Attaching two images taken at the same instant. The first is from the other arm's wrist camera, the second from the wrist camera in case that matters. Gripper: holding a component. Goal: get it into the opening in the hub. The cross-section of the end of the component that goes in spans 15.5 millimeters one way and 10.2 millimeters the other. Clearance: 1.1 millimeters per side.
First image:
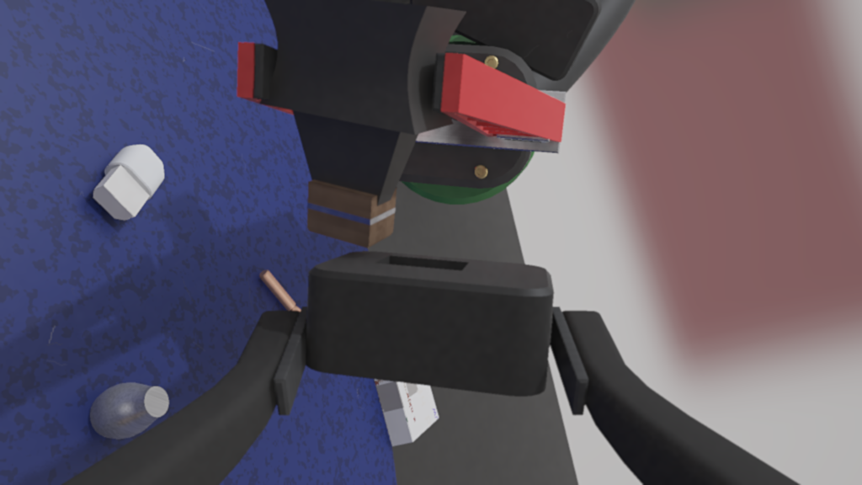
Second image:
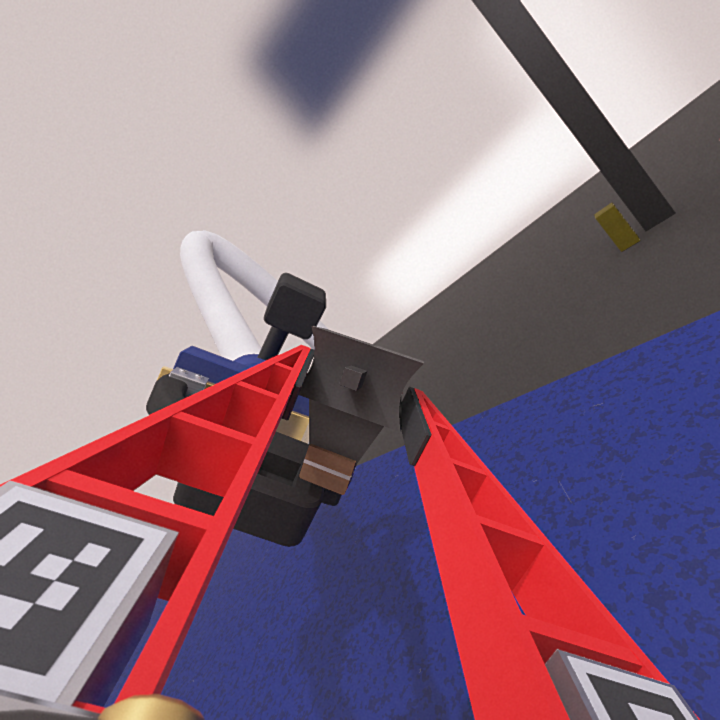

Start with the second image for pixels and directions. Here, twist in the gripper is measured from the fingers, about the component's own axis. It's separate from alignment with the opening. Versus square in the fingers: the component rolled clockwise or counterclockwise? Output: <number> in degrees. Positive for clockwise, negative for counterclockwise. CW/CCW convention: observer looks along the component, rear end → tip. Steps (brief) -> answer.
Across its tip, its midline runs from [304, 472] to [346, 489]
Square in the fingers, that would run from [303, 474] to [346, 486]
So it's rolled about 15° clockwise
Answer: 15

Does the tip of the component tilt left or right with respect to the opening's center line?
right

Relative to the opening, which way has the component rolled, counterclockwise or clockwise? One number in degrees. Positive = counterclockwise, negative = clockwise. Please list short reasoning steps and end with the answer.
Across its tip, its midline runs from [304, 472] to [346, 489]
Matched to the opening, that would run from [303, 474] to [346, 486]
So it's rolled about 14° clockwise
Answer: -14

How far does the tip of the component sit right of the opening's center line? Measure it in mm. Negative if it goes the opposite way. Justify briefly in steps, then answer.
Tip at [325, 480], opening at [273, 466]
Gap along the axis ≈ 4.5 mm
Pushed straight in, it lands at [320, 491]
Its miss has a component of 52.7 px right
Scale that way ≈ 2.99 px/mm
Offset = 52.7 / 2.99 = 17.6 mm
Answer: 17.6

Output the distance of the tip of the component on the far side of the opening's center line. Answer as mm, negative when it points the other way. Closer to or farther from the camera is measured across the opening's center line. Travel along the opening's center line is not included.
-1.7

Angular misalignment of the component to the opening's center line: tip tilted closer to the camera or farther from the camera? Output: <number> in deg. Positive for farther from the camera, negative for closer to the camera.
-14

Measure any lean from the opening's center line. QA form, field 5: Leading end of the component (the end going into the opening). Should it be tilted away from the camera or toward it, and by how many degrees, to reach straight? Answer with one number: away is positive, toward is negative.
14°
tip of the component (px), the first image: [350, 233]
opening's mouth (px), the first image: [423, 262]
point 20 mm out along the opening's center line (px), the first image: [429, 165]
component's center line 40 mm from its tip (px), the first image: [361, 40]
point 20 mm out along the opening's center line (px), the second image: [294, 418]
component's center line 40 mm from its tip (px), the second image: [363, 365]
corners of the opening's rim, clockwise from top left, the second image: [253, 446], [301, 464], [294, 487], [242, 468]
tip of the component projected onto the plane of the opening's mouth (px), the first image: [349, 253]

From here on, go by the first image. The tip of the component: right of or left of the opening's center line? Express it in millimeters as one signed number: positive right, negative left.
-15.8

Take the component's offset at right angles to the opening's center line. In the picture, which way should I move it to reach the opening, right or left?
right

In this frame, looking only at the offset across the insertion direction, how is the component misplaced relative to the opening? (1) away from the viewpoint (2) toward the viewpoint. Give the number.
1
